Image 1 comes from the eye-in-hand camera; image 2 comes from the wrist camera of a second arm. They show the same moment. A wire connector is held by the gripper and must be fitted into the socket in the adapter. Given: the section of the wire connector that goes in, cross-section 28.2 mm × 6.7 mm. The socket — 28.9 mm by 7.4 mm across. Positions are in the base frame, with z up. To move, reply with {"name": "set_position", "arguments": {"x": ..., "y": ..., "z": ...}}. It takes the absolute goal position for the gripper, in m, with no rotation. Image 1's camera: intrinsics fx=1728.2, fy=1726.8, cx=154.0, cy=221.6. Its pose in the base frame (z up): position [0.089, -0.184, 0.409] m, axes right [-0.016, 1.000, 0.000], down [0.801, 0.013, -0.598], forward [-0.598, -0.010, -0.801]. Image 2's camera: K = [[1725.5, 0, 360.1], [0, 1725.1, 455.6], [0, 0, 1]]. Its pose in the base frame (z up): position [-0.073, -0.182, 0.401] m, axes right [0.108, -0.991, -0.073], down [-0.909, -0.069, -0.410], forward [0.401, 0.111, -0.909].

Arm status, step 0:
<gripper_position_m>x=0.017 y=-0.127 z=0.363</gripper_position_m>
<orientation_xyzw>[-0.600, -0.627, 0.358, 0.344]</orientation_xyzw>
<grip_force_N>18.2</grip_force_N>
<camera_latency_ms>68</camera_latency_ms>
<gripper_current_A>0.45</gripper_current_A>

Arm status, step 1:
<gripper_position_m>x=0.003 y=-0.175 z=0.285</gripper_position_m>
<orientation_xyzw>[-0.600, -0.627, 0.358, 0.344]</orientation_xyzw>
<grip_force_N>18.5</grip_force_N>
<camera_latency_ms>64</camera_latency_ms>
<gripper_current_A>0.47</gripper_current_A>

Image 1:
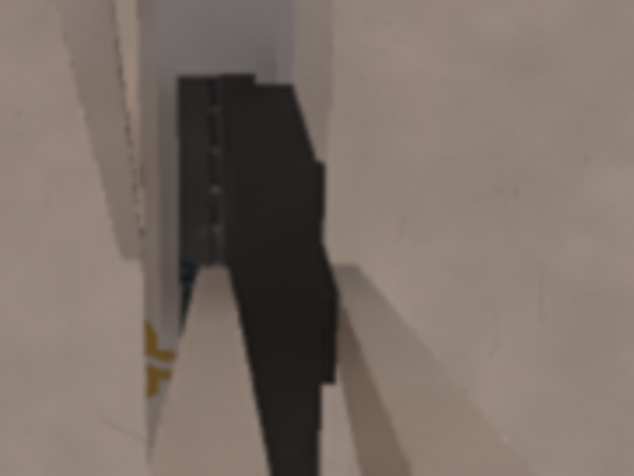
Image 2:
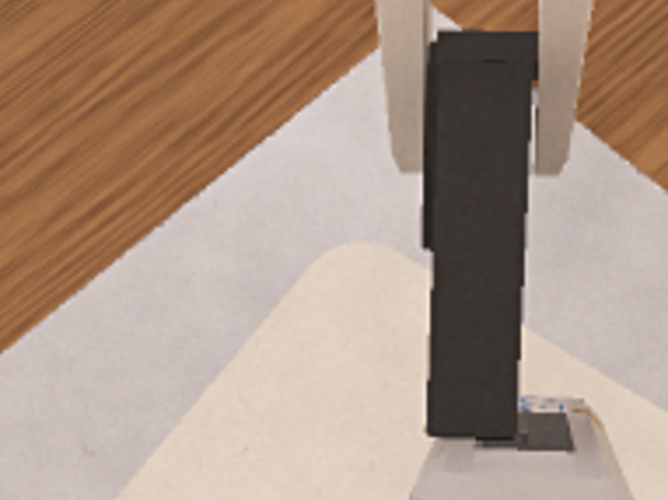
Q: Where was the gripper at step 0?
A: x=0.017 y=-0.127 z=0.363
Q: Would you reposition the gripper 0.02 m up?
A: {"name": "set_position", "arguments": {"x": 0.003, "y": -0.175, "z": 0.305}}
